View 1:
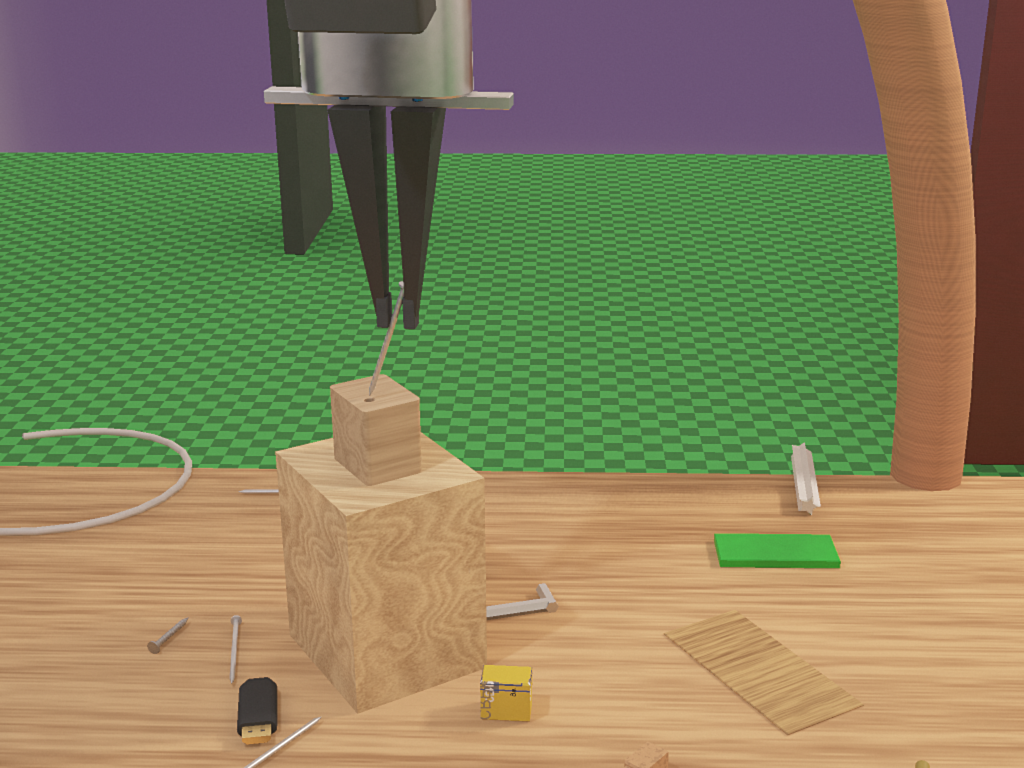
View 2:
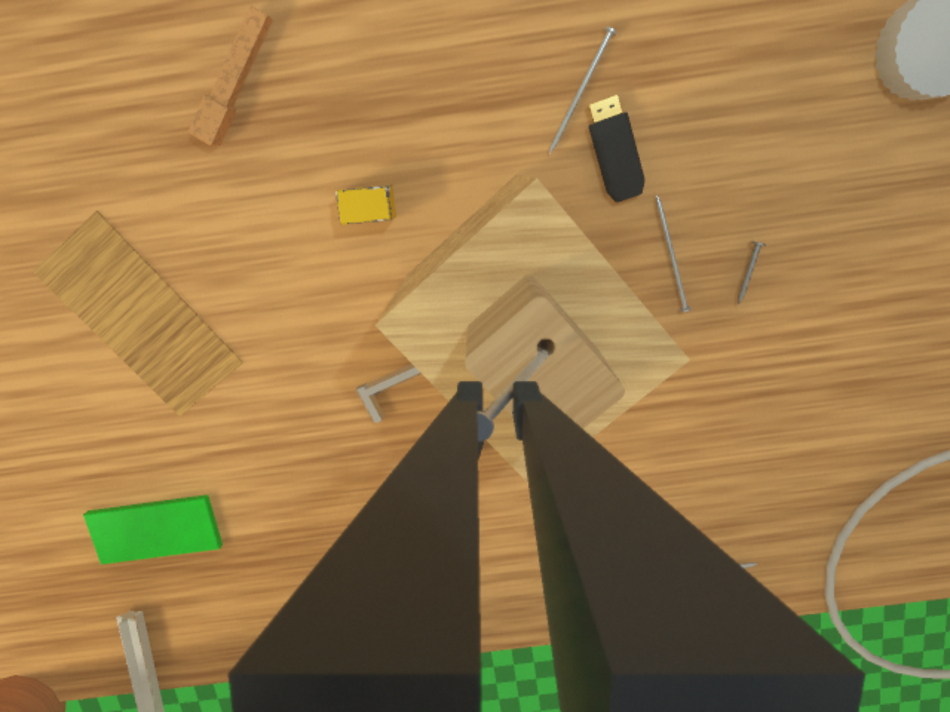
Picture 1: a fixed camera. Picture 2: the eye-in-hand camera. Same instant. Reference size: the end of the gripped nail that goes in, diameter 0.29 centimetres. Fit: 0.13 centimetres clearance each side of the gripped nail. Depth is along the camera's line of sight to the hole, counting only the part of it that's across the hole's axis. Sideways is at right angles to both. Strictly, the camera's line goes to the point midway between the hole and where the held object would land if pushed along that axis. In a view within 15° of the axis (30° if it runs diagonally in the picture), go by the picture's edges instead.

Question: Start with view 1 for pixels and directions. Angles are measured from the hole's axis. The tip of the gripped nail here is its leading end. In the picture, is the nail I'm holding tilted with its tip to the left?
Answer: Yes

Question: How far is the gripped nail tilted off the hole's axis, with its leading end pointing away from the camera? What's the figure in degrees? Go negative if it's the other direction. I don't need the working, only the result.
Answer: 6.0
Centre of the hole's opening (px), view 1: (369, 399)
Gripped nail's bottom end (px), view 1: (369, 395)
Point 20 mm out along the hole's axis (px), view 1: (367, 362)
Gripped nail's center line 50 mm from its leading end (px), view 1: (397, 308)
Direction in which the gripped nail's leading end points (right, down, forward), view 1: [-0.32, 0.86, 0.41]
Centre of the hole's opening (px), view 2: (546, 347)
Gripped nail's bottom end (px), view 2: (546, 351)
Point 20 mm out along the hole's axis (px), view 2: (554, 367)
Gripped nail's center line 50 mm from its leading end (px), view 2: (496, 406)
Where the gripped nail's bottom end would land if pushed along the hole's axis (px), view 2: (545, 349)
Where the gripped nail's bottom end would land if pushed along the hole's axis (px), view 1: (369, 399)
